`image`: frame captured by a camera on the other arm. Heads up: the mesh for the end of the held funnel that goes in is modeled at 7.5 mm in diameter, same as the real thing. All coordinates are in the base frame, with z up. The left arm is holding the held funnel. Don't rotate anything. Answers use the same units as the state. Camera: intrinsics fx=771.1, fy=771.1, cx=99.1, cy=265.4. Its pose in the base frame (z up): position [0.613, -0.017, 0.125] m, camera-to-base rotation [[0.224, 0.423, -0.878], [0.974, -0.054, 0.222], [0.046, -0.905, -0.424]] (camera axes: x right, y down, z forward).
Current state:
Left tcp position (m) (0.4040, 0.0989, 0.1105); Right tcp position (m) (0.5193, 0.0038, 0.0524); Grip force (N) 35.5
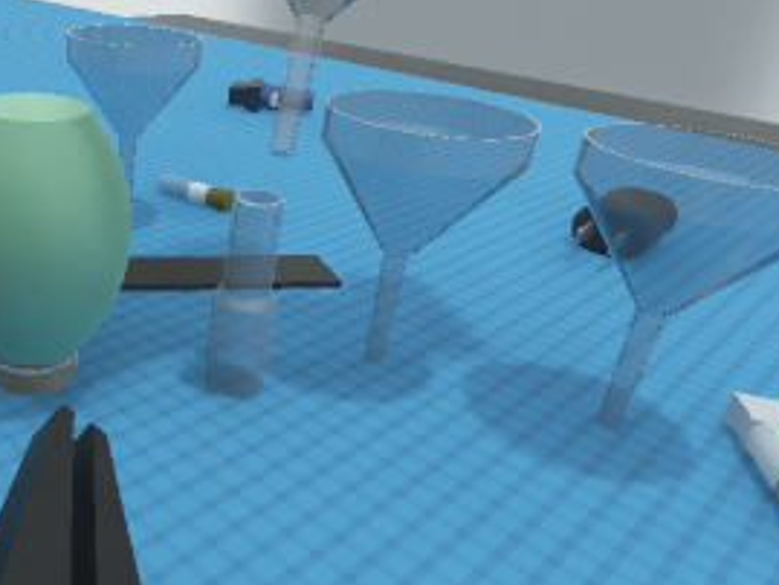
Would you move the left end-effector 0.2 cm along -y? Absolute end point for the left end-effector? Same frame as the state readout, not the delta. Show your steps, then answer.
Now at (0.4040, 0.0989, 0.1105)
Move by (0.0000, -0.0020, 0.0000)
x: 0.4040 + 0.0000 = 0.4040
y: 0.0989 - 0.0020 = 0.0969
z: 0.1105 + 0.0000 = 0.1105
Final answer: (0.4040, 0.0969, 0.1105)
